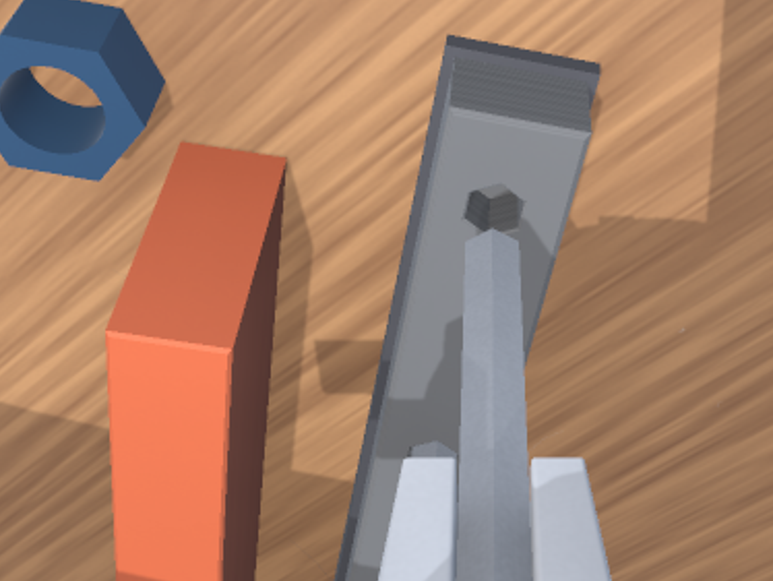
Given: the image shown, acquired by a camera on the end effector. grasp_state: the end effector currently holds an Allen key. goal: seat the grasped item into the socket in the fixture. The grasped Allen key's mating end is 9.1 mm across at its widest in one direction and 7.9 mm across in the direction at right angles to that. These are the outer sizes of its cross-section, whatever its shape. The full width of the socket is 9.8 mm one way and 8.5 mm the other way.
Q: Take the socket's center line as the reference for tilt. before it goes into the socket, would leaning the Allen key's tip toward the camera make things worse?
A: no

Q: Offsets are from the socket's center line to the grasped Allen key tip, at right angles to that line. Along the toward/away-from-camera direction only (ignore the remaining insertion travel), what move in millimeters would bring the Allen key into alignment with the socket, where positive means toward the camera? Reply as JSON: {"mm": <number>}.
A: {"mm": 0.8}

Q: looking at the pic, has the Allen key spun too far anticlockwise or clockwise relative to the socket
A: anticlockwise
